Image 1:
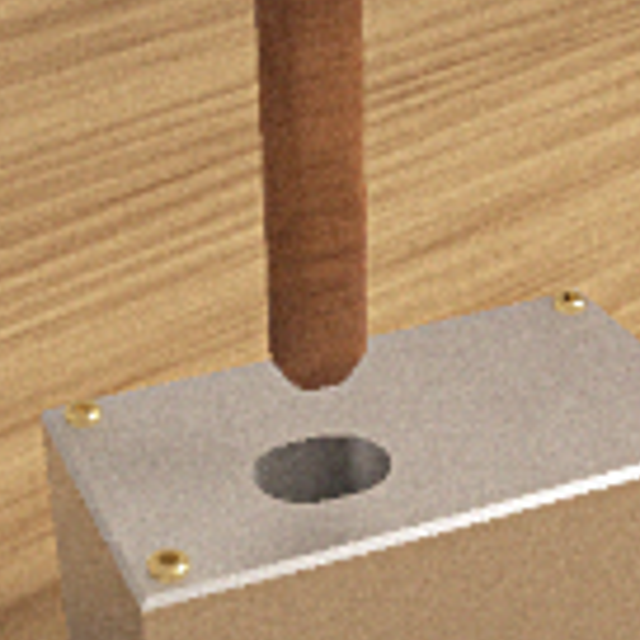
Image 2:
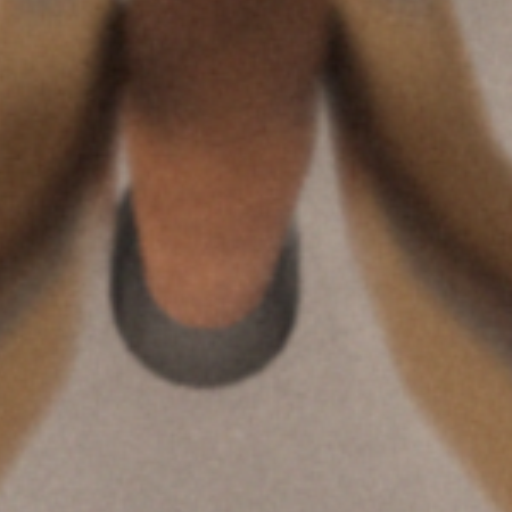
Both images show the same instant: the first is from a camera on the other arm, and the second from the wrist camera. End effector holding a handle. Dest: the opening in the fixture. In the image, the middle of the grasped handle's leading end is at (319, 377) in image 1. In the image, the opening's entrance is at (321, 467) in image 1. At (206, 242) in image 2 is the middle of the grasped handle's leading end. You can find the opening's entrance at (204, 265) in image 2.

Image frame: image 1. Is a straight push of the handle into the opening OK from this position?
Yes. It's lined up and straight, so guide it straight in.
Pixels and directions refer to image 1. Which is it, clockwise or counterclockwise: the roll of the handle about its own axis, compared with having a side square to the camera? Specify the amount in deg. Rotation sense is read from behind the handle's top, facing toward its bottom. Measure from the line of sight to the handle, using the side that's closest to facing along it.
Counterclockwise, 22.0 deg
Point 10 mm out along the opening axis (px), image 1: (320, 406)
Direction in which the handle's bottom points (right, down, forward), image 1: [0.05, 0.87, 0.49]
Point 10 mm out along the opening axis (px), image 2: (206, 250)
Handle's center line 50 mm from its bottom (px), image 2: (217, 116)
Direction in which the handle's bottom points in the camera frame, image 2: [0.00, 0.26, 0.97]
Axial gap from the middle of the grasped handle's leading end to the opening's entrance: 15 mm
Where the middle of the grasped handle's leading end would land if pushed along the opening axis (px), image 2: (204, 265)
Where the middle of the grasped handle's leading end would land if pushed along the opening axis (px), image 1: (321, 467)
